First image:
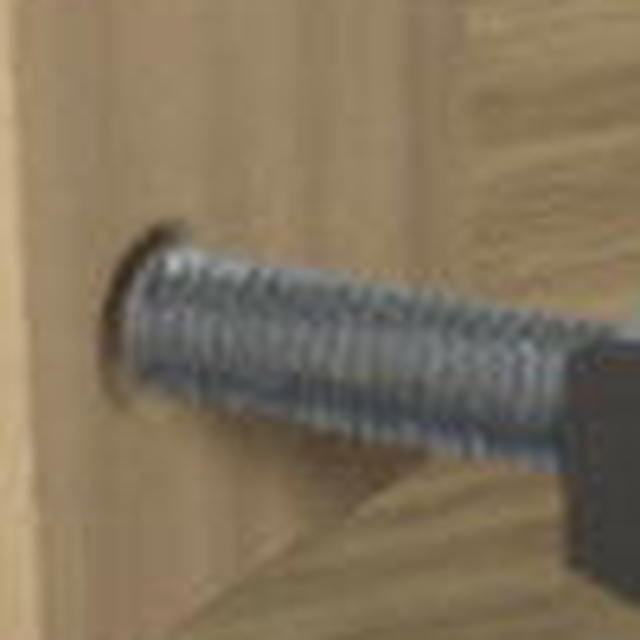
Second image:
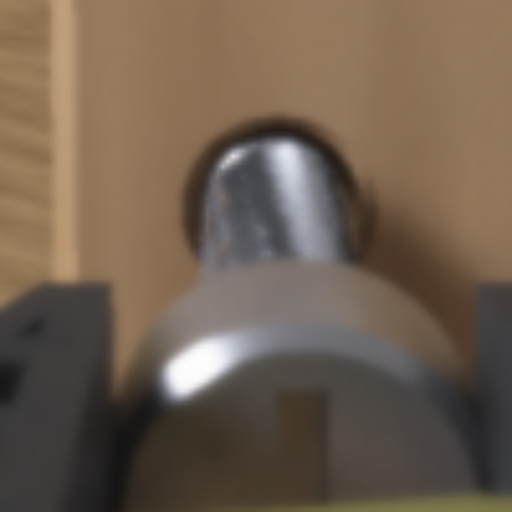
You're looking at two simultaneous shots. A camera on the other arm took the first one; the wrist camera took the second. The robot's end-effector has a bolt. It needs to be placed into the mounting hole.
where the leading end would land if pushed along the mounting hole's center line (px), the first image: (156, 316)
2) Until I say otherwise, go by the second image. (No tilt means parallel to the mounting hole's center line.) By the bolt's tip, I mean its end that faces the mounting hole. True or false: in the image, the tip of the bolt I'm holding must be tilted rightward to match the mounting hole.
True
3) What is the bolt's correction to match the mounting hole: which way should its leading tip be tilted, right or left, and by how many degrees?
Right, 2 degrees
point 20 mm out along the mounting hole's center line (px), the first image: (421, 378)
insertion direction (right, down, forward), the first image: [-0.84, -0.13, 0.53]
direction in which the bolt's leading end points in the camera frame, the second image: [0.00, -0.16, 0.99]
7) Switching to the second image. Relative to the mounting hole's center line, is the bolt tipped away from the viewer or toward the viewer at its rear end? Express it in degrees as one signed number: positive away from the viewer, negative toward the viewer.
0
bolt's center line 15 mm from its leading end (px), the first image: (359, 356)
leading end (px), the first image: (160, 317)
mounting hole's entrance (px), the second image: (279, 211)
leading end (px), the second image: (275, 206)
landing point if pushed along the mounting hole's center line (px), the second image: (275, 204)
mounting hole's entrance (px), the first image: (159, 322)
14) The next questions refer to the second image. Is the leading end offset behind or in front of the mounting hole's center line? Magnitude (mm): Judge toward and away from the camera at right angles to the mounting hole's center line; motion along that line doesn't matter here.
0 mm
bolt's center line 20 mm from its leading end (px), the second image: (284, 316)
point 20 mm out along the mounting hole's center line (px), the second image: (277, 321)
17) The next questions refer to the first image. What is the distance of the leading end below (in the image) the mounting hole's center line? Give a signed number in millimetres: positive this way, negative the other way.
0
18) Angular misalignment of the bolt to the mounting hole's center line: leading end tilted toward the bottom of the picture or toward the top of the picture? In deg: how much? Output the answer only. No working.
1° down
